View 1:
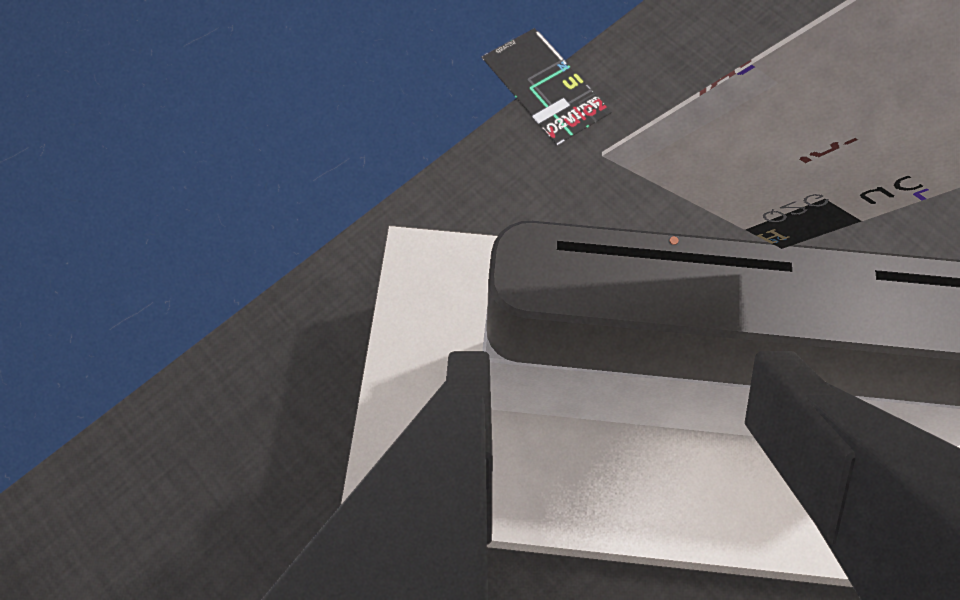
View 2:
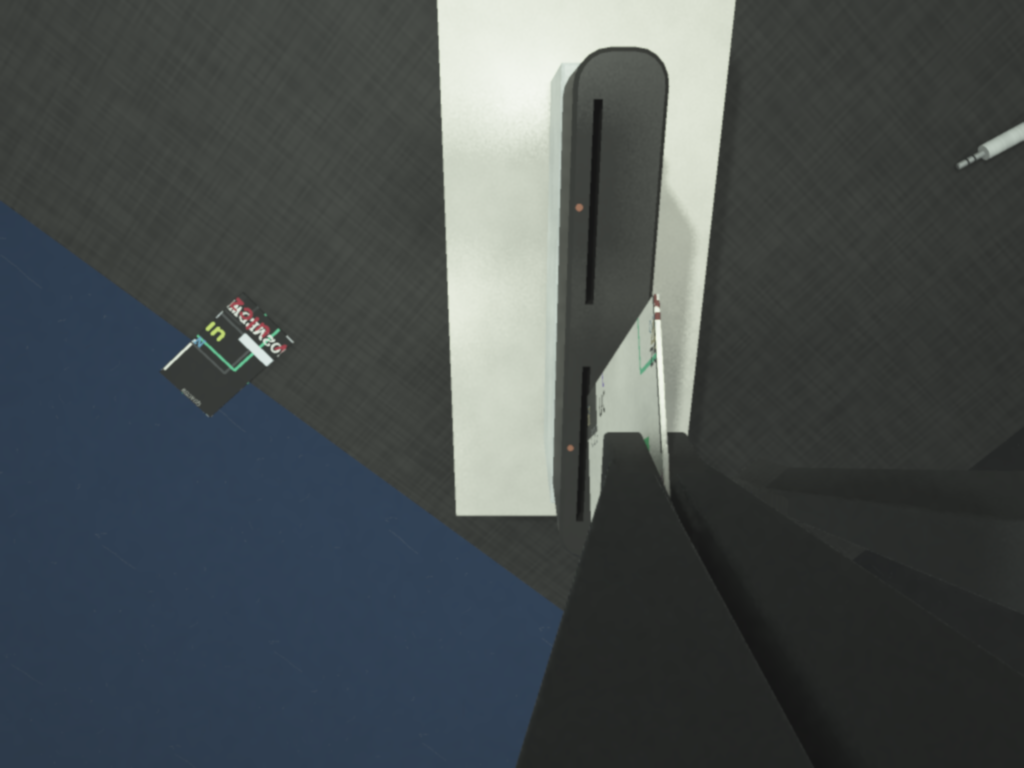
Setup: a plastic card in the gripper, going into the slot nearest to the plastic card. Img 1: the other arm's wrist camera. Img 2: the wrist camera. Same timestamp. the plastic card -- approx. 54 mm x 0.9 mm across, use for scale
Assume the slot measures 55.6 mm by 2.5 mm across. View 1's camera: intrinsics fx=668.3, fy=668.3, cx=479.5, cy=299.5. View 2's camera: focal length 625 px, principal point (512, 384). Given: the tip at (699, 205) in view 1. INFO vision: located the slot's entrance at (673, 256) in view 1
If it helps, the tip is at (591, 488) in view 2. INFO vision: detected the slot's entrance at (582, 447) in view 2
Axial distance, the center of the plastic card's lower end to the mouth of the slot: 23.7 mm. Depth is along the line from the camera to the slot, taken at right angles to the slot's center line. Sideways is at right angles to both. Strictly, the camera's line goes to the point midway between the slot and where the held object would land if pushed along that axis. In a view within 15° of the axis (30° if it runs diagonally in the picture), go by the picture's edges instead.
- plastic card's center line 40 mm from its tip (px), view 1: (905, 112)
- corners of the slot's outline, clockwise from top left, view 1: (557, 240), (791, 262), (792, 272), (556, 250)
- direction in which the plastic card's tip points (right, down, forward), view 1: [-0.55, 0.25, 0.80]
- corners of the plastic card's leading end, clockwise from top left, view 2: (587, 401), (590, 401), (595, 581), (592, 581)
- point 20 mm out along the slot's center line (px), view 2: (590, 478)
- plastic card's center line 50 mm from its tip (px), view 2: (623, 476)
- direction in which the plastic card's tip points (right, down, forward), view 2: [-0.01, 0.22, 0.98]
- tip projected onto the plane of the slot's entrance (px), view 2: (582, 451)
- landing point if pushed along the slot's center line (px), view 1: (668, 255)

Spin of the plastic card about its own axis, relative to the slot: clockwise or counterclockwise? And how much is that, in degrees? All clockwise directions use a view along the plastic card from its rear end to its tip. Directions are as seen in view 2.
0°

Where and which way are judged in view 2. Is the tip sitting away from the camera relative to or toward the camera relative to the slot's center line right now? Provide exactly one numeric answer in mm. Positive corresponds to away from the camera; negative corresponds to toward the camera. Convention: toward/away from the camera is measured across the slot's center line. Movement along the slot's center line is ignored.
1.2

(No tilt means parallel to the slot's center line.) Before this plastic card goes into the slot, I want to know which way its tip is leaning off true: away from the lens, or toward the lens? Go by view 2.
Away from the lens

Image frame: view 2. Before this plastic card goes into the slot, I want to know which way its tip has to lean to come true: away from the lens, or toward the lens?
Toward the lens

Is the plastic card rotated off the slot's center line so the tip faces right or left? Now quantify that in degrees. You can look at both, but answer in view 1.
left, 29°

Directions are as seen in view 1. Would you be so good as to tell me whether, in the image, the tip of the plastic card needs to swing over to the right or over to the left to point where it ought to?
It needs to swing 29° over to the right.
